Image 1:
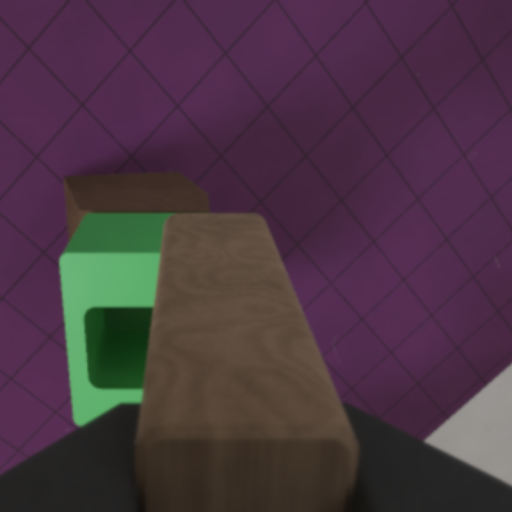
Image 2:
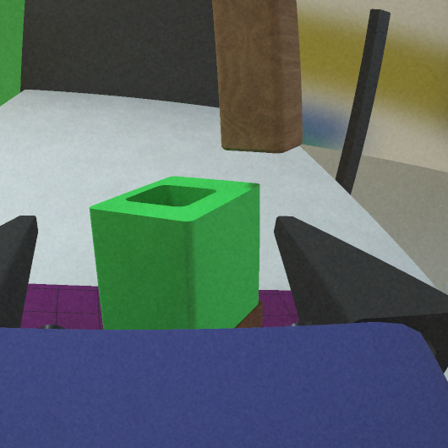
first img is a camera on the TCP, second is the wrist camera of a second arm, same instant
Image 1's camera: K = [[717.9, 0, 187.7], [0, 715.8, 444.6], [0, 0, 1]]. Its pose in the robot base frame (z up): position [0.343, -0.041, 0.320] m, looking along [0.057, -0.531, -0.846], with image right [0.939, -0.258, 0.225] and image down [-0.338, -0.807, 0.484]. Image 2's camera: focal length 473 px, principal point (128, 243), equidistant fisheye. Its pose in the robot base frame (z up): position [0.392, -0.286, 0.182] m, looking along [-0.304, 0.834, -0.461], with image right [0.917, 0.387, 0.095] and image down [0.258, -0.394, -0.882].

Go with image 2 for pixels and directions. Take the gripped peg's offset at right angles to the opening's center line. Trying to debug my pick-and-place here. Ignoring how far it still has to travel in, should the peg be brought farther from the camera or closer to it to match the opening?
Closer

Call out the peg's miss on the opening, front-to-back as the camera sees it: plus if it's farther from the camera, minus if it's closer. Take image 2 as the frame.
+15.0 mm

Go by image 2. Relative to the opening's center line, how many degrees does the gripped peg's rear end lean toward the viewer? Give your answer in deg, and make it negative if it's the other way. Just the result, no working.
0

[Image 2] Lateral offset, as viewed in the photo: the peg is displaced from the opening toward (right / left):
Right

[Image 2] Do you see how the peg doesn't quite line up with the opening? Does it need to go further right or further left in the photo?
It needs to go further left.

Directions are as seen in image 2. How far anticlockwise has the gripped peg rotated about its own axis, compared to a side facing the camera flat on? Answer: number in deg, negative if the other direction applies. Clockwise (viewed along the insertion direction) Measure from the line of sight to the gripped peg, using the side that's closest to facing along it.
-23
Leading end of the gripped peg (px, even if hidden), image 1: (214, 263)
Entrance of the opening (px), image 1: (130, 349)
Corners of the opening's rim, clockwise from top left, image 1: (82, 306), (174, 306), (175, 389), (88, 389)
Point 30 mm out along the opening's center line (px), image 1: (122, 392)
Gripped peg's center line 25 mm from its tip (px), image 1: (217, 293)
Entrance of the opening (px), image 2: (171, 194)
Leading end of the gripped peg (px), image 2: (263, 147)
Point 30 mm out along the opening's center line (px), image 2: (166, 113)
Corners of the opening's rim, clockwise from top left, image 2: (121, 200), (162, 184), (220, 189), (183, 207)
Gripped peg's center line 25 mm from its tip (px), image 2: (260, 83)
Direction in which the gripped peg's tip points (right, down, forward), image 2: [0.08, 0.94, 0.33]
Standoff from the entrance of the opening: 14.4 mm
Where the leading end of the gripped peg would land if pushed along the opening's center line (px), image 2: (263, 183)
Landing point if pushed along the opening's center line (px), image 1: (212, 249)
